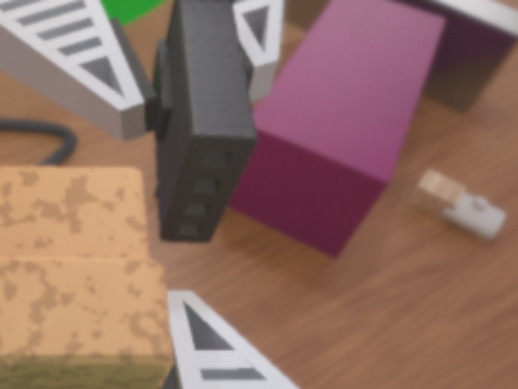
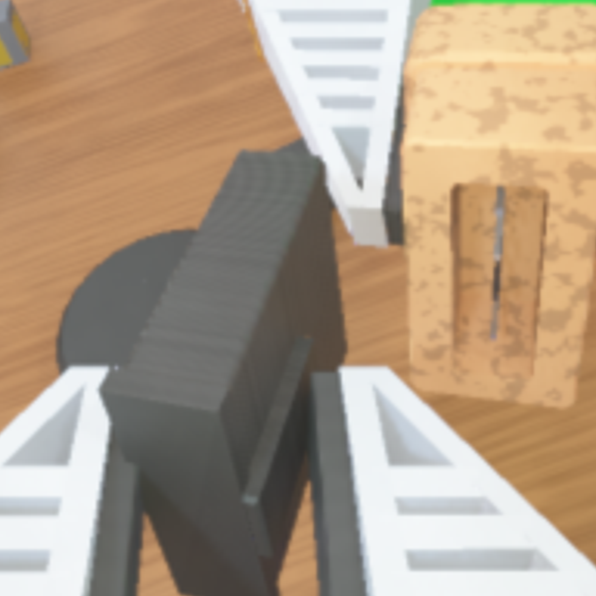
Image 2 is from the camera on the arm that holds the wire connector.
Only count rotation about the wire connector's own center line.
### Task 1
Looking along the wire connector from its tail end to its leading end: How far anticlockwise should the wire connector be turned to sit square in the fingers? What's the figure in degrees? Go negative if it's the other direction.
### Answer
-10

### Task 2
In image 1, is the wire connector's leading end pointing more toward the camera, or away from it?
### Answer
toward
